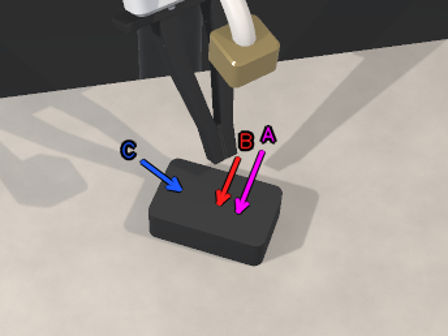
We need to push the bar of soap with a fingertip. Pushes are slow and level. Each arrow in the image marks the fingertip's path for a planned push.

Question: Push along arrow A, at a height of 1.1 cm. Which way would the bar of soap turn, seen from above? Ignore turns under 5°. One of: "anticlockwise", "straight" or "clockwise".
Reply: clockwise
